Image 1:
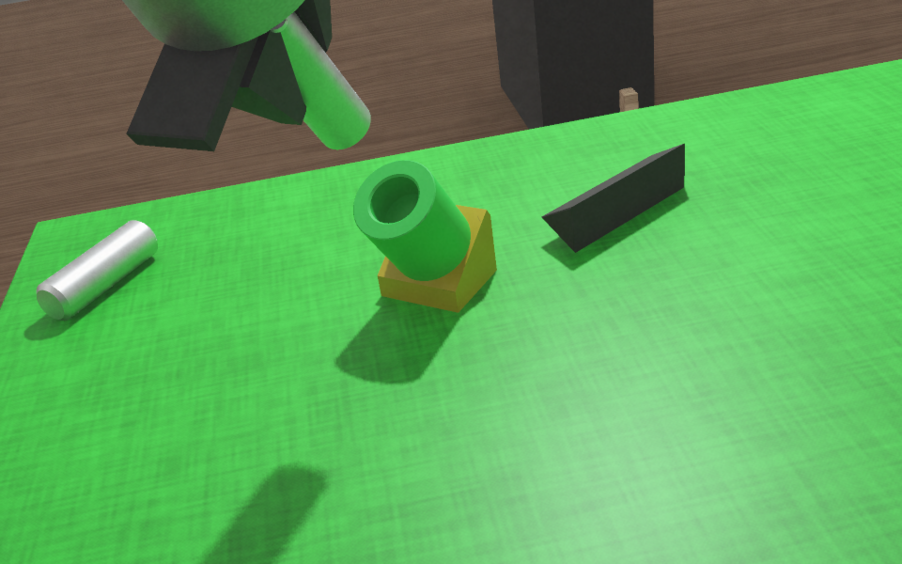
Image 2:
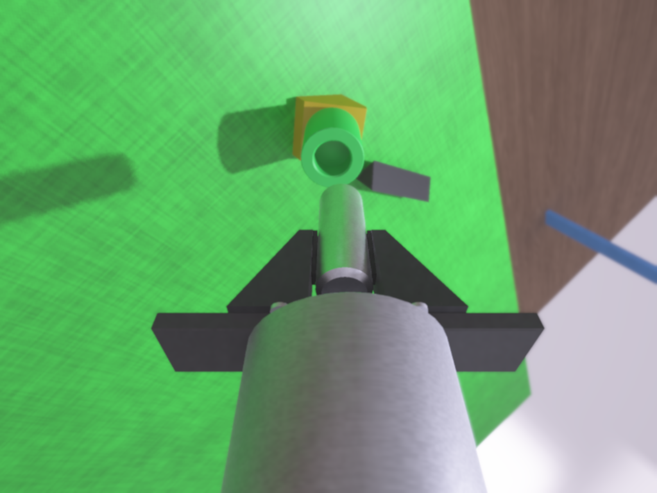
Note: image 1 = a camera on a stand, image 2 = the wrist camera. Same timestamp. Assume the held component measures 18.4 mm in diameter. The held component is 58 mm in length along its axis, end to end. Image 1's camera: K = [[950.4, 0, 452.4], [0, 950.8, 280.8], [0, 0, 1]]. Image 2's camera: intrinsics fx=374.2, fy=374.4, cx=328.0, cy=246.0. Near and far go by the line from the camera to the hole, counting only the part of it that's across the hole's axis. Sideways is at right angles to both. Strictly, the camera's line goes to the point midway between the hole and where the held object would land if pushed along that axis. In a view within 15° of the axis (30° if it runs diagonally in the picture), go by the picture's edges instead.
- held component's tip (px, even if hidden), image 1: (347, 128)
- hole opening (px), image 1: (393, 198)
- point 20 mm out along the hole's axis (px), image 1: (368, 170)
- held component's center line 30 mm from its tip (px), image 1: (303, 74)
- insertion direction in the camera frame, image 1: [0.37, 0.42, 0.83]
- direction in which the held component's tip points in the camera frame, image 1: [0.36, 0.42, 0.84]
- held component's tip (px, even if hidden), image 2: (340, 200)
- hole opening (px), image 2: (332, 159)
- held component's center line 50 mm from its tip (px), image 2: (343, 277)
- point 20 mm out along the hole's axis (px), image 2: (332, 176)
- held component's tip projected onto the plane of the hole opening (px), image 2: (338, 162)
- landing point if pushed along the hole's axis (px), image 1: (399, 190)
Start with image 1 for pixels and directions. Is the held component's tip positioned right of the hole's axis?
yes
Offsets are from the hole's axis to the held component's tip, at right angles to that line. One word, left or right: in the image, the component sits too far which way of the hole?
right
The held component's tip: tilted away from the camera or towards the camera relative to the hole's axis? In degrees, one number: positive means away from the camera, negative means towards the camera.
1
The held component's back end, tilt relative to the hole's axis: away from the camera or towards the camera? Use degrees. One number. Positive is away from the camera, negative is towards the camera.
-1
